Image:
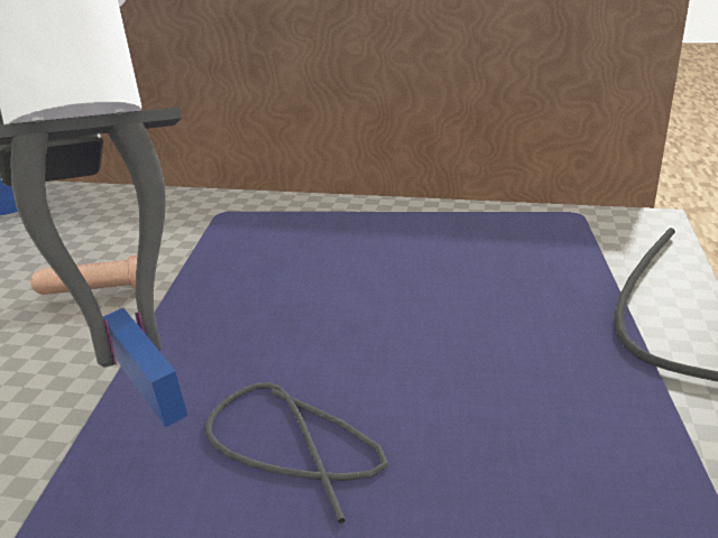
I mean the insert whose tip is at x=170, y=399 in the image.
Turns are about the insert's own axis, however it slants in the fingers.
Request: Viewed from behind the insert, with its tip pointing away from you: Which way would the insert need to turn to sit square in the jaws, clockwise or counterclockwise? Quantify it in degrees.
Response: 10° counterclockwise
